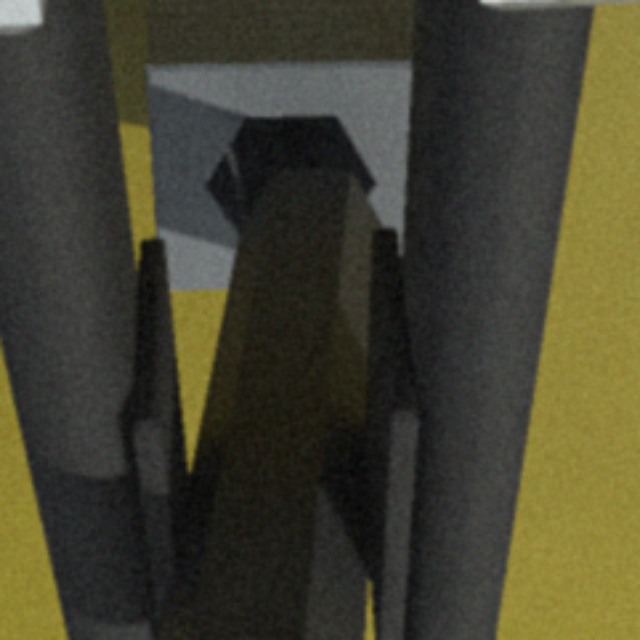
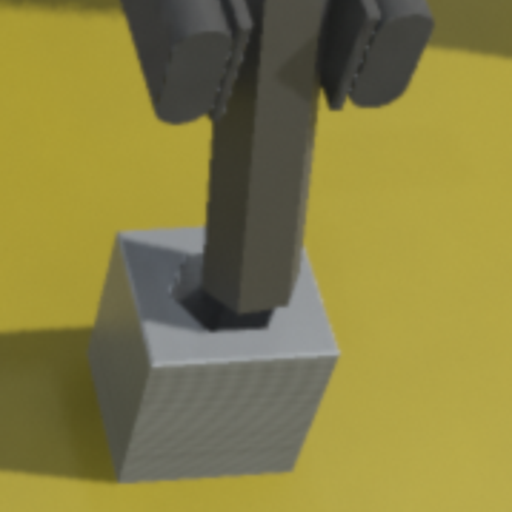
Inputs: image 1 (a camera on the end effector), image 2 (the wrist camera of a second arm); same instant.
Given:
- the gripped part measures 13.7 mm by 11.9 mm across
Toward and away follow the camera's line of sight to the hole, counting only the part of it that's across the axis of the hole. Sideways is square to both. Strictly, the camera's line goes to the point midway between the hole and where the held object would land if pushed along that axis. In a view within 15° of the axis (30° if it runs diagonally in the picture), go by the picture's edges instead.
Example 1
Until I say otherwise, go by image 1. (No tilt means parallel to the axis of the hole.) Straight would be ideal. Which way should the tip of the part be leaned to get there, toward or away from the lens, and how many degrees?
Toward the lens, 9°
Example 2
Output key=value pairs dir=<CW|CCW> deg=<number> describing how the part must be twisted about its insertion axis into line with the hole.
dir=CW deg=2
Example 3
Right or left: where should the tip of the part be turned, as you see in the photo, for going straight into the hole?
left
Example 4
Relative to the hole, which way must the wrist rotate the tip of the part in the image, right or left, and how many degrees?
Left, 5 degrees
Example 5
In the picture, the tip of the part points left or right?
right
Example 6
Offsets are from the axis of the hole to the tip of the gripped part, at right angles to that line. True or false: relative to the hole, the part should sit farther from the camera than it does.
False
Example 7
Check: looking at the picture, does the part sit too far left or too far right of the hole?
Too far right
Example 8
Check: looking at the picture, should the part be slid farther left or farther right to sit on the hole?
Farther left
